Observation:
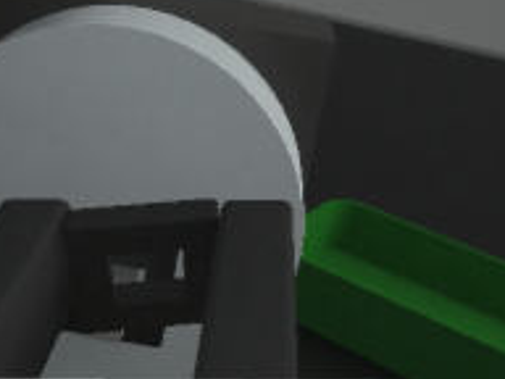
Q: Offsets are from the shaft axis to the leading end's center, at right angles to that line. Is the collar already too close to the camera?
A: Yes

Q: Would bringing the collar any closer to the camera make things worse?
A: Yes

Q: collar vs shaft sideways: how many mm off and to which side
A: 4 mm, right

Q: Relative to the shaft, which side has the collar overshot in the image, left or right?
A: Right

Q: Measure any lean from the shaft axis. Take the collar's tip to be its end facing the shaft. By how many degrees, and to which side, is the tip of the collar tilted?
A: 15° to the left

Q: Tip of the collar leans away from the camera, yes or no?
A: No

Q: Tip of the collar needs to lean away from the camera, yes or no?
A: Yes

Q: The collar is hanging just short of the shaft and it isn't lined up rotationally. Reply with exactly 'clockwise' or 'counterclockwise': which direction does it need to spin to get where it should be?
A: clockwise
